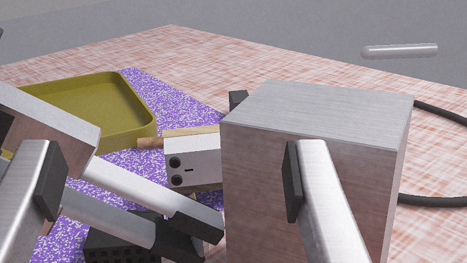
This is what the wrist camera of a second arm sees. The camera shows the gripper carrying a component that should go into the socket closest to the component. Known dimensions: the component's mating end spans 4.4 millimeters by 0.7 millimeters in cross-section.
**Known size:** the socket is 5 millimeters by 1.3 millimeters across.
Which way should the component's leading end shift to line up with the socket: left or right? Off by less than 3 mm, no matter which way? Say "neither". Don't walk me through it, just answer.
neither
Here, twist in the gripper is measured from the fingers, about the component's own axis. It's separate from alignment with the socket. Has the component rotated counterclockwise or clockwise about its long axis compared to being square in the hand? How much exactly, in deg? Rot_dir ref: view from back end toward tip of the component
Can't tell exactly from this view: somewhere between 27° clockwise and 9° counterclockwise. I'd look again from closer, or from another side.
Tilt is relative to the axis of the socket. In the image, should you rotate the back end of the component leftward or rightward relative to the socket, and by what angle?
Leftward, 2°
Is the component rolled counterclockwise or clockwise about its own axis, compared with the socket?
Counterclockwise
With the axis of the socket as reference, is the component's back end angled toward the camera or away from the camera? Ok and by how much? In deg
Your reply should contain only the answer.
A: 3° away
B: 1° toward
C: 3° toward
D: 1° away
C
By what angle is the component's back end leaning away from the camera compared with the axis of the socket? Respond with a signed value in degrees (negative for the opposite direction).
-3
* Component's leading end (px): [191, 195]
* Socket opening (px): [188, 170]
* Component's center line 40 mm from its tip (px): [200, 240]
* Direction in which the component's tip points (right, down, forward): [-0.13, -0.41, 0.90]
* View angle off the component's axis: 31°
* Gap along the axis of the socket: 24.2 mm
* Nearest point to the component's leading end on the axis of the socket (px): [192, 193]
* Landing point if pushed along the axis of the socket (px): [188, 171]
